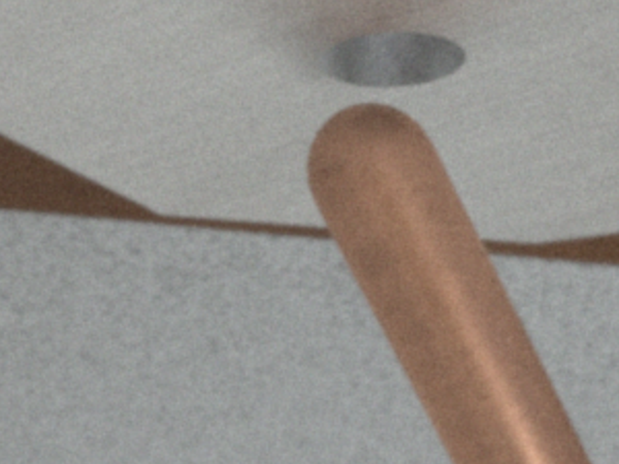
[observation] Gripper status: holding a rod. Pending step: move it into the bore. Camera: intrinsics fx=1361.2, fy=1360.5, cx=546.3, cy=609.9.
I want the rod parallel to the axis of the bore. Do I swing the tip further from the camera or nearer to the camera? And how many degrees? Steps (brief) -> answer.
If it were straight, the rod would be seen about 71° from end-on
It's seen about 85° from end-on
Its tail end leans 85 - 71 = 14° further from the camera, so its tip points nearer to the camera
=> 14° further
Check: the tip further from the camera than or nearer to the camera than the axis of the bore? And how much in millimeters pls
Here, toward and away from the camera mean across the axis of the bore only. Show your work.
Tip at (341, 110), bore at (393, 61)
Gap along the axis ≈ 1.6 mm
Pushed straight in, it lands at (339, 84)
Its miss has a component of 20.8 px further from the camera
Scale that way ≈ 6.25 px/mm
Offset = 20.8 / 6.25 = 3.3 mm
=> 3.3 mm further
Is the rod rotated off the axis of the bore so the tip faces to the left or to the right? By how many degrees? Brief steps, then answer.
Tip at (341, 110)
20 mm back along its center line: (493, 407)
If it were straight, that would be at (370, 443)
The difference has a component of 127.6 px to the right
At about 16.04 px/mm, that's 127.6 / 16.04 = 8.0 mm
Its tail end leans asin(8.0 / 20) = 24° that way, so its tip points to the left
=> 24° left
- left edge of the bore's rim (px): (319, 64)
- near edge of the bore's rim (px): (392, 32)
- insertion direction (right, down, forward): [-0.08, -1.00, -0.03]
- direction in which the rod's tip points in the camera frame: [-0.45, -0.85, -0.29]
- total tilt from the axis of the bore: 27°
